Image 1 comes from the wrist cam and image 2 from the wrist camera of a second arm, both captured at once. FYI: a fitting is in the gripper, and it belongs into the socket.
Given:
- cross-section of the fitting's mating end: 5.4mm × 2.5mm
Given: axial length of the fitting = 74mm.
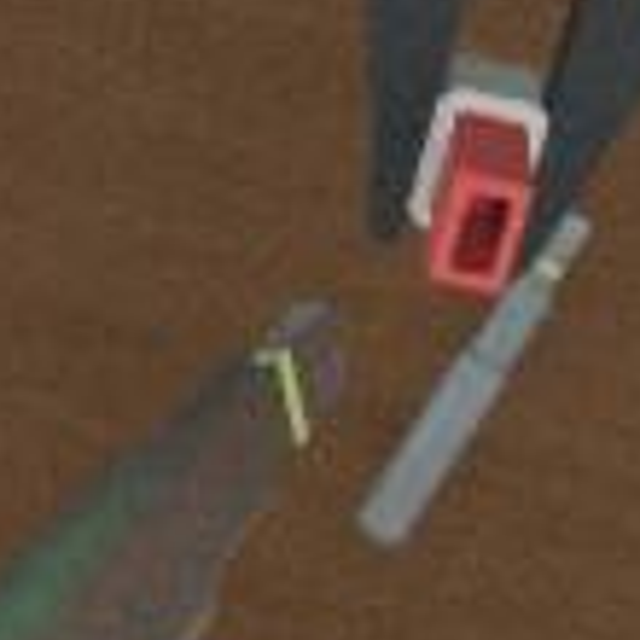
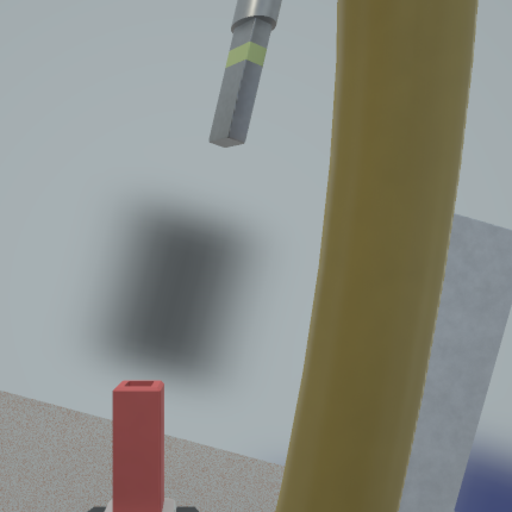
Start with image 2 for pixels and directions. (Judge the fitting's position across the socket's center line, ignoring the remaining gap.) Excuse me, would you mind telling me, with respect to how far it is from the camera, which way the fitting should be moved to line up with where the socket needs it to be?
Farther from the camera

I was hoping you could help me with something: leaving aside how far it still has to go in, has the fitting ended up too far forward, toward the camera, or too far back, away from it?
forward

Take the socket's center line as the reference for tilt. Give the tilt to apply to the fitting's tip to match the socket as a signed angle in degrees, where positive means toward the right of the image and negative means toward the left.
+13°

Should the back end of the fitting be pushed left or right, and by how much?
Left, 13°

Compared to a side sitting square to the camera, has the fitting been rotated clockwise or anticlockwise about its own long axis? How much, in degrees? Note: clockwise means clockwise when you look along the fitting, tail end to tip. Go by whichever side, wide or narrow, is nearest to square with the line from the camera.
26° anticlockwise

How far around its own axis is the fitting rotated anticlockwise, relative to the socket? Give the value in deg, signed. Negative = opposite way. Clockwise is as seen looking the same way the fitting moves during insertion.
+27
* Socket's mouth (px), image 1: (480, 235)
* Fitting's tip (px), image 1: (321, 344)
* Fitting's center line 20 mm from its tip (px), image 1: (224, 459)
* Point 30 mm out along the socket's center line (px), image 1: (486, 400)
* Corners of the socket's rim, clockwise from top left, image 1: (470, 191), (514, 201), (490, 278), (447, 268)
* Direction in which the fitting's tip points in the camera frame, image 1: [0.37, -0.44, 0.82]
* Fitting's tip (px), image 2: (226, 142)
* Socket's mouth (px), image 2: (139, 383)
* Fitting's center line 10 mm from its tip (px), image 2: (244, 64)
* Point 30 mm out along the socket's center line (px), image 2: (139, 145)
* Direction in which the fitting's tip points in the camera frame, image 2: [-0.23, 0.97, 0.00]
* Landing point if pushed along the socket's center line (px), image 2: (226, 384)
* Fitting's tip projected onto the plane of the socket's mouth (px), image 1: (341, 188)

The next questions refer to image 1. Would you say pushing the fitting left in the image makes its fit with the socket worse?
Yes

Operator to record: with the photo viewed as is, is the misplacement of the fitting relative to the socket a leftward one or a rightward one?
Leftward
